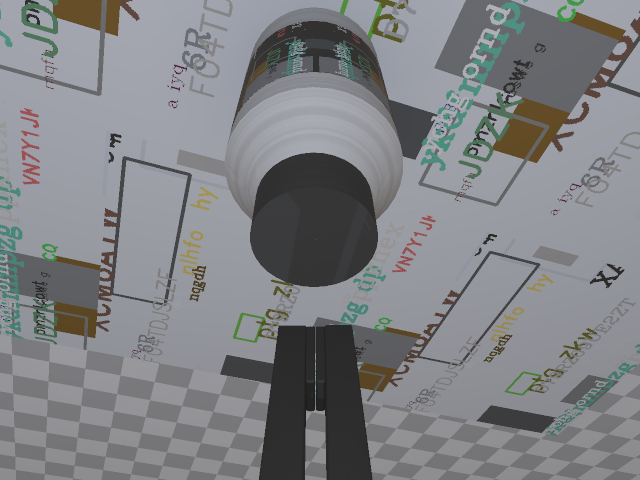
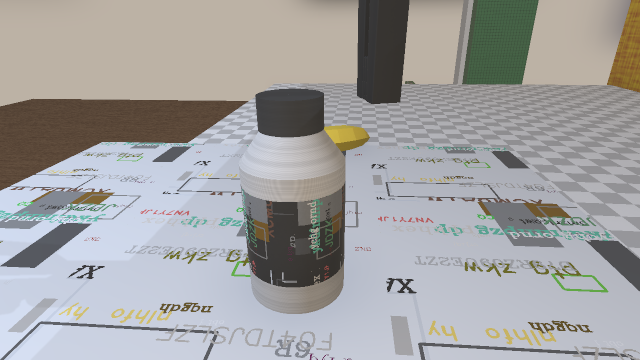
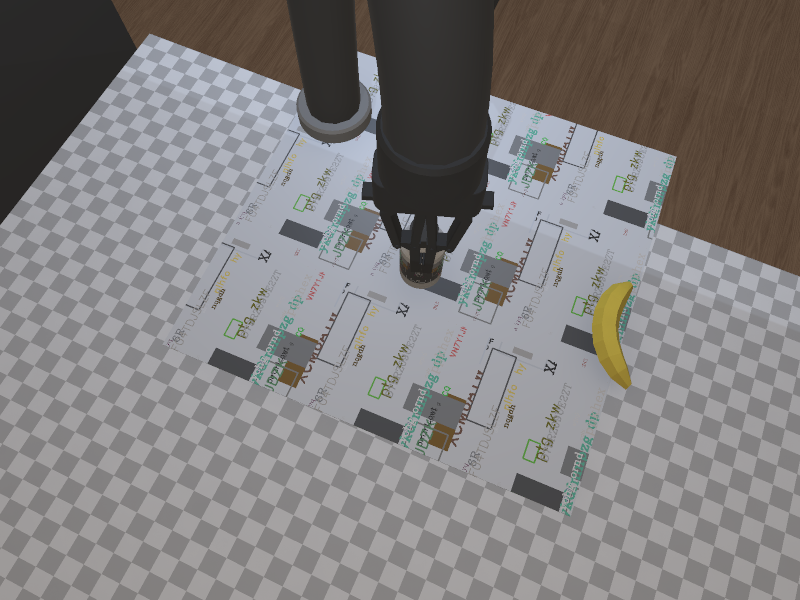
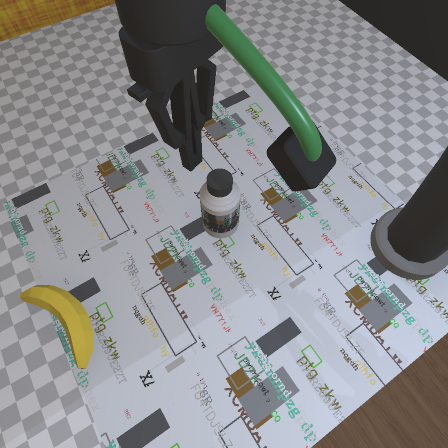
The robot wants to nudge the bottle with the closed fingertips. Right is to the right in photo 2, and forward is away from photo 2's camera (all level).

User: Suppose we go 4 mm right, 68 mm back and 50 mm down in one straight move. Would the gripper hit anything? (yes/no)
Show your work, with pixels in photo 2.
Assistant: Path of the gripper's tip: (377, 99) to (413, 297)
Height above the table: 90 mm to 40 mm
Nothing is in the way.
Answer: no
